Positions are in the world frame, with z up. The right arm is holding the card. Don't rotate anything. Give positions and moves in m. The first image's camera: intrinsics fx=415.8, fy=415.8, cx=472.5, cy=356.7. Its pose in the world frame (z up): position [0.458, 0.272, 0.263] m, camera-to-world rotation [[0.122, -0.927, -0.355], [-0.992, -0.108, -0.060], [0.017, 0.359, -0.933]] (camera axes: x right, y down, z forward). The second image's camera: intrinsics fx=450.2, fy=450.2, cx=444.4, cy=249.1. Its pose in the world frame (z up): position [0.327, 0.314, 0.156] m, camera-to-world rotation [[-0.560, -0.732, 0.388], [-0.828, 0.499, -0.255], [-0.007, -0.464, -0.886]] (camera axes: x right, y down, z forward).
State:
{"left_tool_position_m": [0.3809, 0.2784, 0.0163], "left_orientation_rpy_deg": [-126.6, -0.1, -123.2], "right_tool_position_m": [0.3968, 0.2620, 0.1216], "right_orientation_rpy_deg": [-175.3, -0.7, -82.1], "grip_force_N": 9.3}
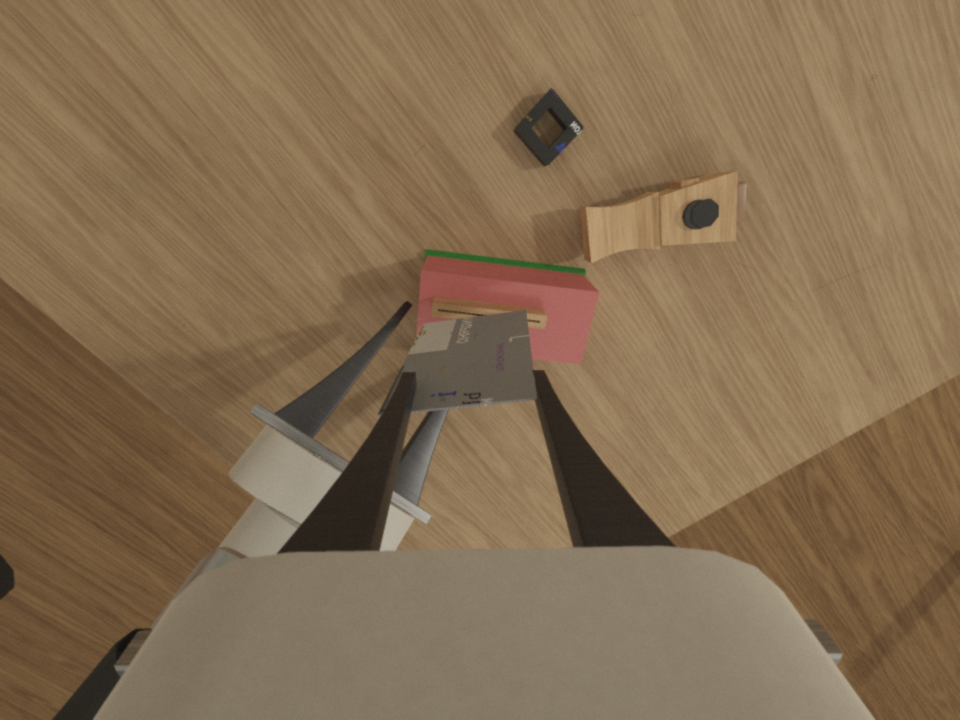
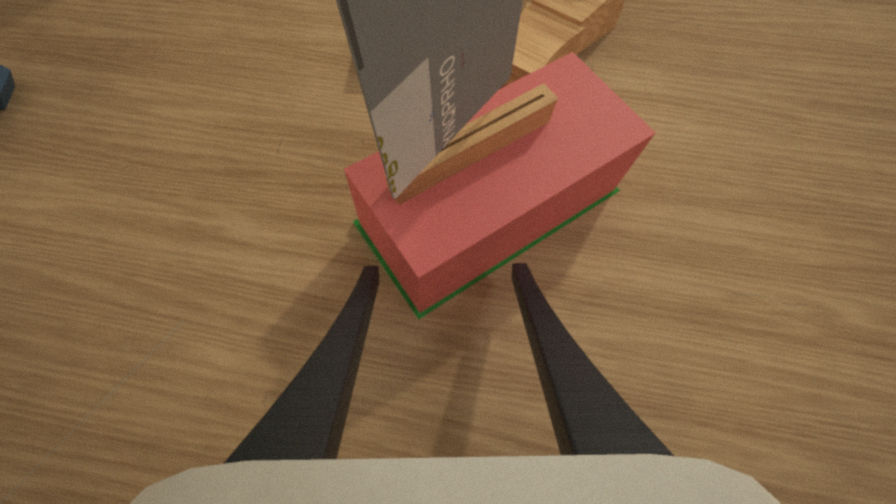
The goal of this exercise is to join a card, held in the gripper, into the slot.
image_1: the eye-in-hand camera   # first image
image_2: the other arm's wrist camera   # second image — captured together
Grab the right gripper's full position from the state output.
[0.3968, 0.2620, 0.1216]
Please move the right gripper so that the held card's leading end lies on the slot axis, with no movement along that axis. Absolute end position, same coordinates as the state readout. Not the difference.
[0.3970, 0.2538, 0.1216]
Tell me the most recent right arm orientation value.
[-175.3, -0.7, -82.1]
